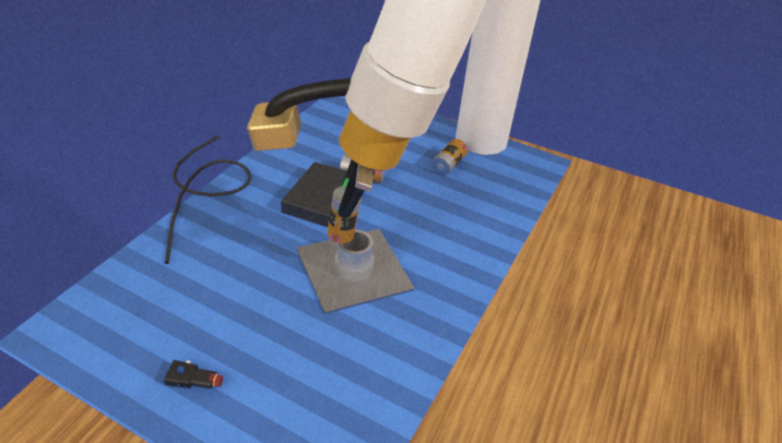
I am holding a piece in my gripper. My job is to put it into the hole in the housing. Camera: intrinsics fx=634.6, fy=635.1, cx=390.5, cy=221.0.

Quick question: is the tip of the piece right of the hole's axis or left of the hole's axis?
left

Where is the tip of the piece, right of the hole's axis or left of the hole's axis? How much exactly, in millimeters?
14.7 mm left

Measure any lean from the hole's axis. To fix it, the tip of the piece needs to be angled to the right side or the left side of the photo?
It needs to be angled to the right side.
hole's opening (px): (355, 241)
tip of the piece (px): (340, 233)
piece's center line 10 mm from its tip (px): (341, 226)
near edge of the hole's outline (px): (355, 251)
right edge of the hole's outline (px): (369, 242)
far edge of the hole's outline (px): (355, 231)
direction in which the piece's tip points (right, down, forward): [-0.18, 0.72, 0.67]
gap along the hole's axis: 9.0 mm
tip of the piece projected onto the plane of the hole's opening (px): (340, 240)
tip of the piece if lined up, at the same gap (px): (355, 234)
